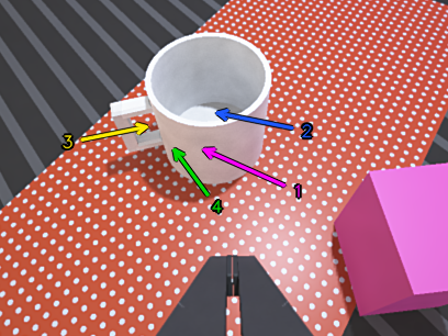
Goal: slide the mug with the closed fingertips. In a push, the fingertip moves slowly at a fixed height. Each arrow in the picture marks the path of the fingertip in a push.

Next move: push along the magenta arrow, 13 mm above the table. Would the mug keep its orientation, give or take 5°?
No
